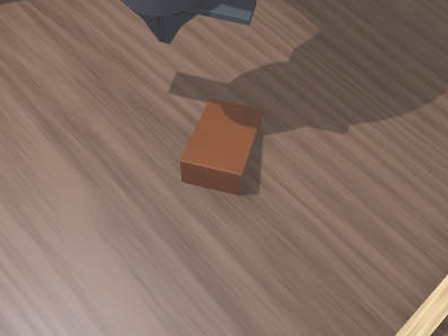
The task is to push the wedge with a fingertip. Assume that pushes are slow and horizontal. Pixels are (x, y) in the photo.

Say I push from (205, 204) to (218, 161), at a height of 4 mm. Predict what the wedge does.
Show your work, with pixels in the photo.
In the photo, it goes mostly up.
The center of mass is at (220, 150). Projected to the push's height, it's at (220, 155).
The push's line passes through the center of mass.
Pushing up, through the center of mass, slides it with almost no turn.
Answer: It slides along with almost no turn.
